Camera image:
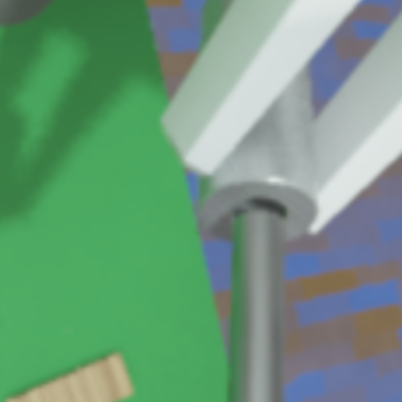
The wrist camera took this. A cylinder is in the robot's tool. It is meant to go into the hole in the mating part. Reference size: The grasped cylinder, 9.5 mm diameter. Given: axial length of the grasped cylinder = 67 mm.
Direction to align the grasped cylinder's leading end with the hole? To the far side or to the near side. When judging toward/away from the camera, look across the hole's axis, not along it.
Far side
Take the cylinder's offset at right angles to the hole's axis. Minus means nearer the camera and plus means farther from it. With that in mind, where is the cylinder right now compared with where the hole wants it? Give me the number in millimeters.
-2 mm
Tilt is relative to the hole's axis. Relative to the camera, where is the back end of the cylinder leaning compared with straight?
Away from the camera
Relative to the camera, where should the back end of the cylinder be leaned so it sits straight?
Toward the camera
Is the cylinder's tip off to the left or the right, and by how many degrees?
The right, 2°
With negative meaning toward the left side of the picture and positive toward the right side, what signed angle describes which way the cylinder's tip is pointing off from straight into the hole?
+2°
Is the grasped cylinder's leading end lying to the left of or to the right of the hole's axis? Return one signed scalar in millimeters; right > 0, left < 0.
0
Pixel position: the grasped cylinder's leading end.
(258, 215)
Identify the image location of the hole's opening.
(258, 215)
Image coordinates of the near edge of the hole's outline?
(258, 198)
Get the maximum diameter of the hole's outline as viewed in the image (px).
57 px
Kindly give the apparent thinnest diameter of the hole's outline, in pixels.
32 px
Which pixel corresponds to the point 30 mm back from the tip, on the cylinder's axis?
(256, 374)
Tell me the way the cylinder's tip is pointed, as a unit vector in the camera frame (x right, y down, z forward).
[0.01, -0.90, 0.43]
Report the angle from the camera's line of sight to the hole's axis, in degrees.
56°
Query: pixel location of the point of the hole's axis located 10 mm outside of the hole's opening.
(259, 261)
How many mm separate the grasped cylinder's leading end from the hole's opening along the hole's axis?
2 mm
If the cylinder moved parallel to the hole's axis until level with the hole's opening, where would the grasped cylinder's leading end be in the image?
(258, 208)
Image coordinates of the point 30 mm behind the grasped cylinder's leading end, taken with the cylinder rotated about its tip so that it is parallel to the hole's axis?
(262, 367)
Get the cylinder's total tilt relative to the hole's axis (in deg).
6°
